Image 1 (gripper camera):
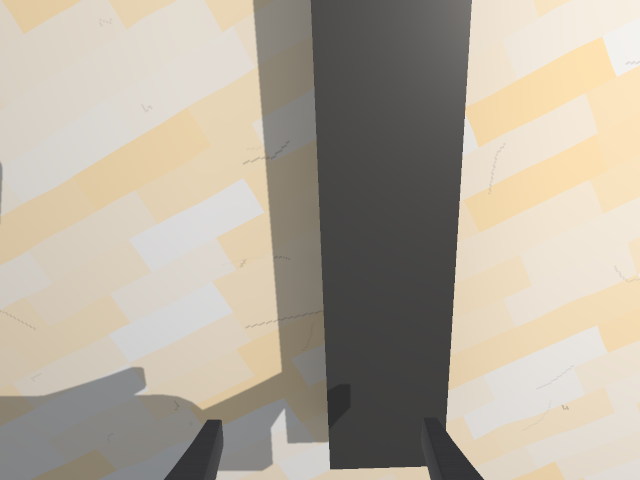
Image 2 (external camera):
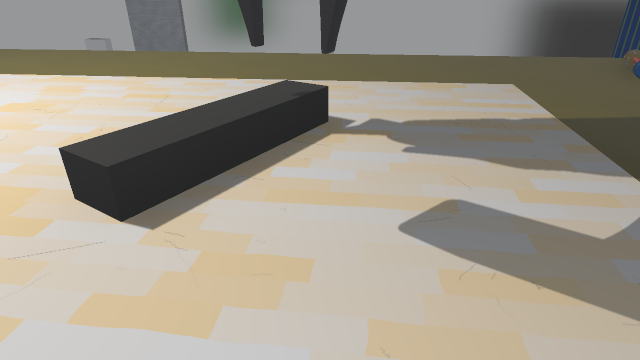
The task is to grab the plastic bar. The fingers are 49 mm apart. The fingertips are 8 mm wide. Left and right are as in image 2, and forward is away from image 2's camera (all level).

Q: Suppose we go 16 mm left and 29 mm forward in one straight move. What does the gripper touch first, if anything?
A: Nothing
